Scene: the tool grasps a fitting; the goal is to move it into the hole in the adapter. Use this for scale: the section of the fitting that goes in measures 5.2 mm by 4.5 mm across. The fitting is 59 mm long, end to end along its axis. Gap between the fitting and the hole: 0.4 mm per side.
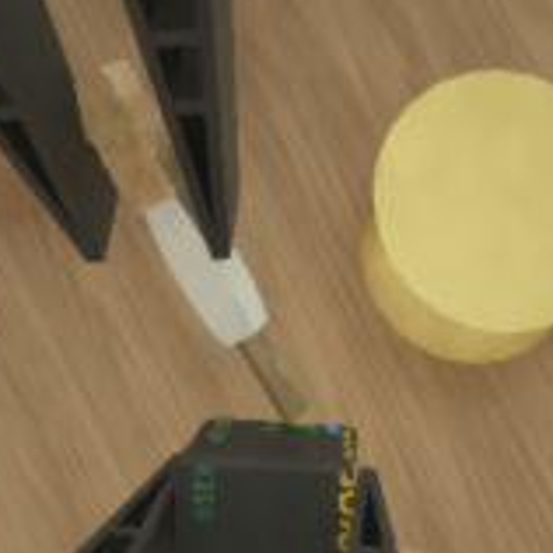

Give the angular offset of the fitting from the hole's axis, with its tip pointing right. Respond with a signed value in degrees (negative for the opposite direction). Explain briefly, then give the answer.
Tip at [296, 415]
50 mm back along its center line: [130, 137]
If it were straight, that would be at [305, 94]
The difference has a component of 174.1 px left
At about 6.57 px/mm, that's 174.1 / 6.57 = 26.5 mm
Its back end leans asin(26.5 / 50) = 32° that way, so its tip points right
Final answer: 32
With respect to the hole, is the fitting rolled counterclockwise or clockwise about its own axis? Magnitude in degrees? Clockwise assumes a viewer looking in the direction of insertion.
Can't tell exactly from this view: somewhere between 26 deg clockwise and 28 deg counterclockwise. A closer look or another angle would help.
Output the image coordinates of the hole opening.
[294, 430]
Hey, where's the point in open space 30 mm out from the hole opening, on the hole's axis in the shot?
[299, 252]
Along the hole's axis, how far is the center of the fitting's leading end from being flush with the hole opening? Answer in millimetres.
3.2 mm
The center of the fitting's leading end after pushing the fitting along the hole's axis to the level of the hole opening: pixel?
[295, 433]
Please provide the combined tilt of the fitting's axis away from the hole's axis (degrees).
32 deg
